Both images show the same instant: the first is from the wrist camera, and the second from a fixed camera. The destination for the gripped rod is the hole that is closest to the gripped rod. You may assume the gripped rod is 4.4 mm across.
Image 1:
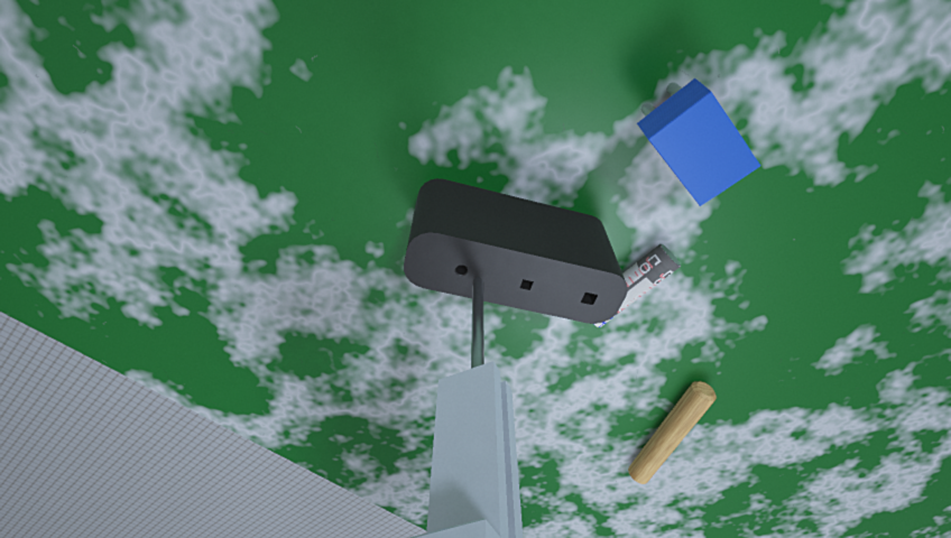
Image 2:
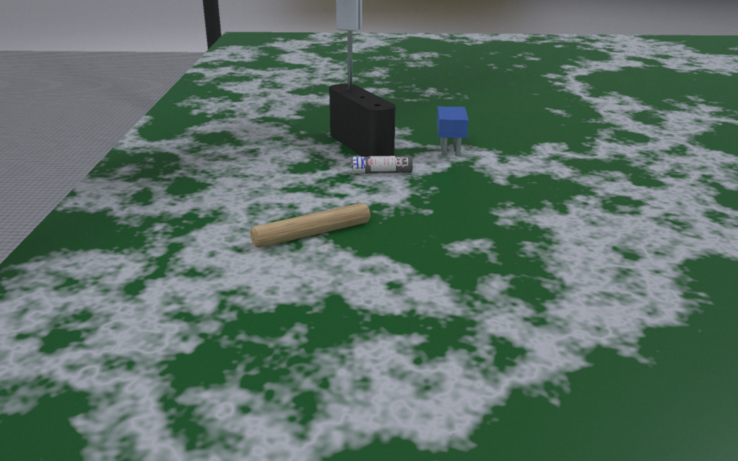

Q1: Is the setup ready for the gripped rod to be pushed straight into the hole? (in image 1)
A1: Not yet. Move the gripped rod 7 mm left and 4 mm to the near side. Then guide it straight in.
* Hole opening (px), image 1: [461, 270]
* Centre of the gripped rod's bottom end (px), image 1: [478, 278]
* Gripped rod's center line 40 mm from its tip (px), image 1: [477, 347]
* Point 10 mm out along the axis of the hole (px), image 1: [461, 285]
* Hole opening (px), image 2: [348, 89]
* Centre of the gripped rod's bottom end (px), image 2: [350, 91]
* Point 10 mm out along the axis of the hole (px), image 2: [348, 79]
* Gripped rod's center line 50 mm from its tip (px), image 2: [350, 36]
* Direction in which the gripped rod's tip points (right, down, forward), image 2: [-0.01, 0.89, 0.45]
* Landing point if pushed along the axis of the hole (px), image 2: [350, 92]
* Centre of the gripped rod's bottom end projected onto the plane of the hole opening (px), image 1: [478, 278]
